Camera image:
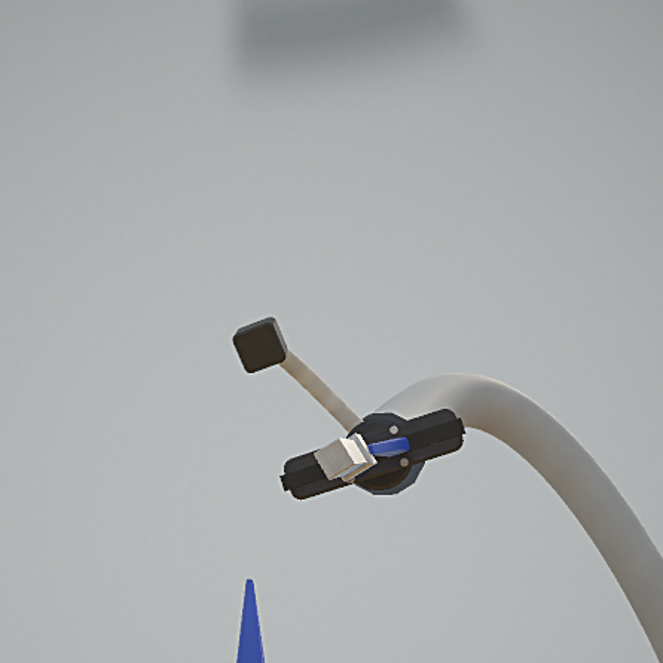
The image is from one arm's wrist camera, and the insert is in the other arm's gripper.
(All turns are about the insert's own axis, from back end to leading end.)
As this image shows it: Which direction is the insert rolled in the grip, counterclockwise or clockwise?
Counterclockwise
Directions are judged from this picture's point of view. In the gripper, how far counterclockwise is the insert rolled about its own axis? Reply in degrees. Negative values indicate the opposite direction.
14
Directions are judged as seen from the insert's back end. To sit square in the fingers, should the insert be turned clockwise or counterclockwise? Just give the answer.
Counterclockwise
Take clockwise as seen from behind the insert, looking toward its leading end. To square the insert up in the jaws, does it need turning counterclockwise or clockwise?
Counterclockwise
